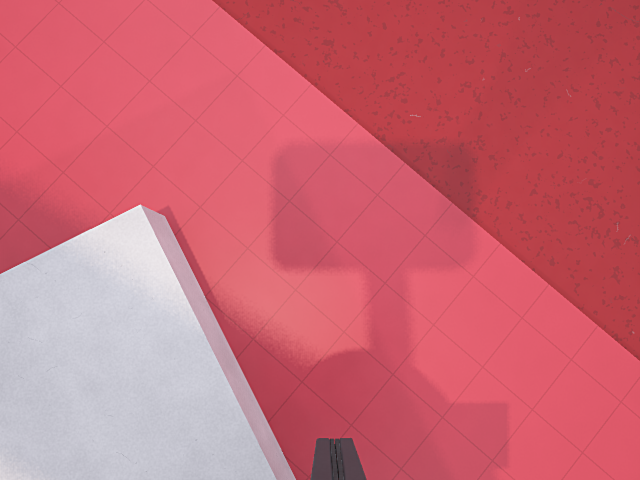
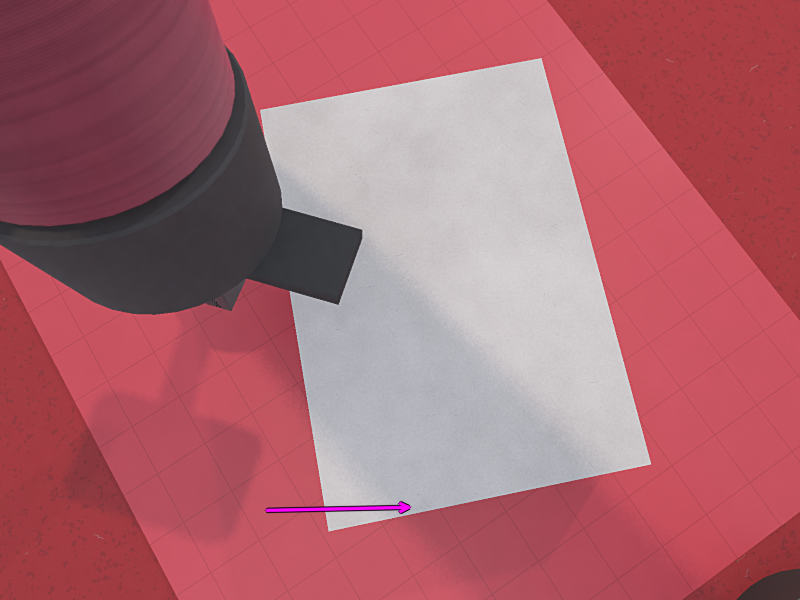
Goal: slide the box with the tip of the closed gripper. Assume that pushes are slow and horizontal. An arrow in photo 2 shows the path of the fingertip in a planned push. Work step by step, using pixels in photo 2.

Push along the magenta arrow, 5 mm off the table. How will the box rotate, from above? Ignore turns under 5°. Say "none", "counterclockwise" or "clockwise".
Center of mass: (440, 282)
Path: (267, 510) to (408, 507)
Looking along the push, its line passes 102 mm right of the center of mass.
Pushing on the right turns it counterclockwise.
Answer: counterclockwise
